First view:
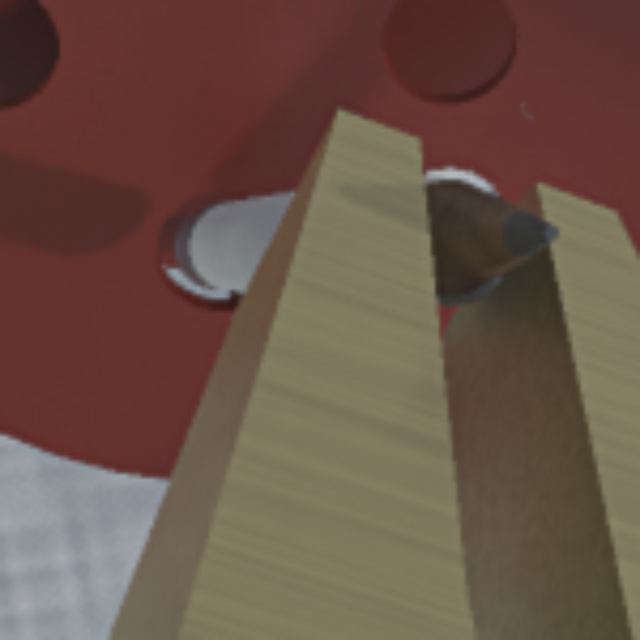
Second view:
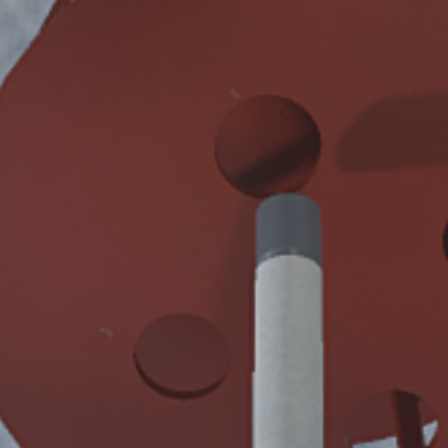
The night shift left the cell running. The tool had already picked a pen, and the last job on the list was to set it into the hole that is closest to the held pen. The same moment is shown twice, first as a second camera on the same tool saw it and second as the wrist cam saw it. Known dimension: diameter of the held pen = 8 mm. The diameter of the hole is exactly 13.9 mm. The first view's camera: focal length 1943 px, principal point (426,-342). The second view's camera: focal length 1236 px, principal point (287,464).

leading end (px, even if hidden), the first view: (213,247)
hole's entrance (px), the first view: (223,251)
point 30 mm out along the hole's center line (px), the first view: (210,427)
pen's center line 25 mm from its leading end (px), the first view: (264,244)
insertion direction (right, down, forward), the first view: [-0.06, -0.23, 0.97]
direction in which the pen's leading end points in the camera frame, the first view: [-0.28, 0.29, 0.92]
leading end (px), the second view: (288,206)
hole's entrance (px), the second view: (267,148)
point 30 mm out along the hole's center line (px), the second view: (266,239)
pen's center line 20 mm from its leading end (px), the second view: (288,345)
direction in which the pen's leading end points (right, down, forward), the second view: [0.00, -0.91, 0.42]
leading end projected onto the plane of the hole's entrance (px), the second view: (288,183)
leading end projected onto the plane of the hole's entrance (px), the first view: (216,204)
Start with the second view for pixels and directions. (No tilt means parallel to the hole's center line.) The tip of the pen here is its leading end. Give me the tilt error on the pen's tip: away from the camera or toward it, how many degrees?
Toward the camera, 32°
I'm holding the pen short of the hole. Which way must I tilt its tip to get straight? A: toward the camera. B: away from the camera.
B
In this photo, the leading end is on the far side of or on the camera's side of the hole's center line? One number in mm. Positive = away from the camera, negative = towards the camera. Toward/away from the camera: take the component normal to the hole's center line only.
+4.7
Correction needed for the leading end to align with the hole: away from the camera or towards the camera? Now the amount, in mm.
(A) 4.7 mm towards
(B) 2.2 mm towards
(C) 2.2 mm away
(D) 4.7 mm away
A
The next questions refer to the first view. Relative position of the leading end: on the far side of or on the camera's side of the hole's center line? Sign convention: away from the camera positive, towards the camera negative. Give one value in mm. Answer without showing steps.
-5.3
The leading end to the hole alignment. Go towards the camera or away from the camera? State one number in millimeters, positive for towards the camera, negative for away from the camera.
-5.3
